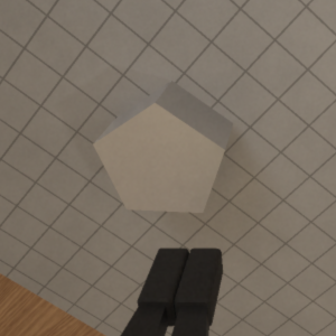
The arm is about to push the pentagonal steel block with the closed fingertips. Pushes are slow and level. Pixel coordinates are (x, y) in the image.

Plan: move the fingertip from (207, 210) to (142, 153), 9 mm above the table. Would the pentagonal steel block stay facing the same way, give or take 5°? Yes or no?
No
